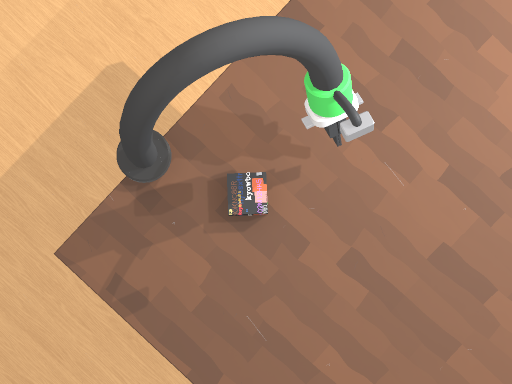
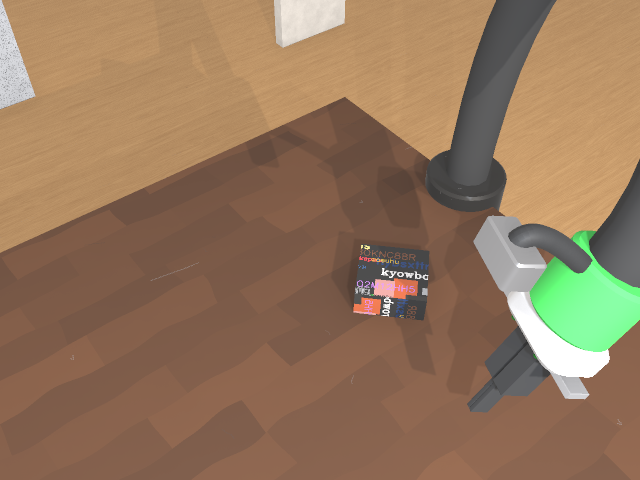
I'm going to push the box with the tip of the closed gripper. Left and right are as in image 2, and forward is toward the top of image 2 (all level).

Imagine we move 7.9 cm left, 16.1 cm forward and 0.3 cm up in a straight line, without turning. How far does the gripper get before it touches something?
All the way
